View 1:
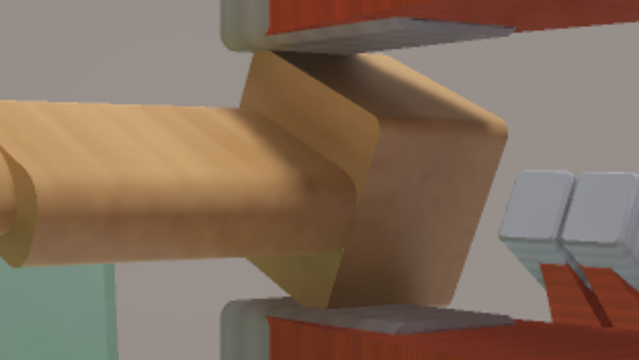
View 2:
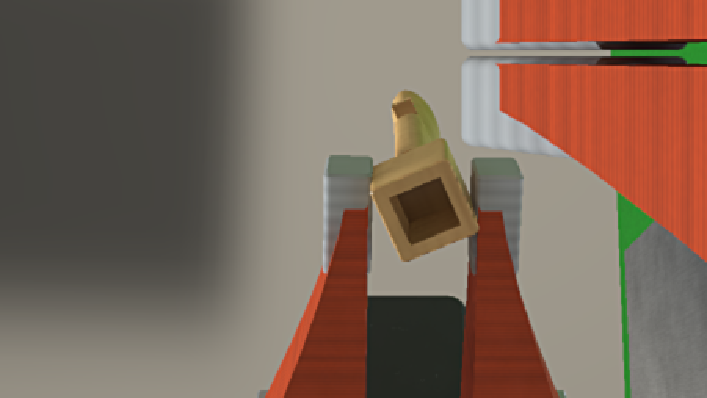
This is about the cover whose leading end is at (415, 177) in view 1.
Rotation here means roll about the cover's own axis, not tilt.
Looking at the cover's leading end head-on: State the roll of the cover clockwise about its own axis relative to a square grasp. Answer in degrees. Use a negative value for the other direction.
-25

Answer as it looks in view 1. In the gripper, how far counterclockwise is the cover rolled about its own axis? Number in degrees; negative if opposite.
-25

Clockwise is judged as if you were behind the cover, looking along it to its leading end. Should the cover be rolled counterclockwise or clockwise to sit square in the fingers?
counterclockwise

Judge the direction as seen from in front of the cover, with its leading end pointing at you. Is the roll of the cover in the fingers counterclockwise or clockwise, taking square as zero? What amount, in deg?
25° counterclockwise
